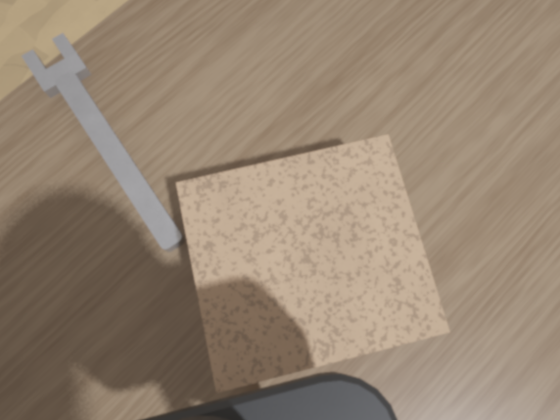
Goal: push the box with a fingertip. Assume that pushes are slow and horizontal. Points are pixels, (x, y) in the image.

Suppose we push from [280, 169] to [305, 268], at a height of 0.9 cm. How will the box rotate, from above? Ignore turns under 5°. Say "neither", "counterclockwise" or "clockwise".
neither
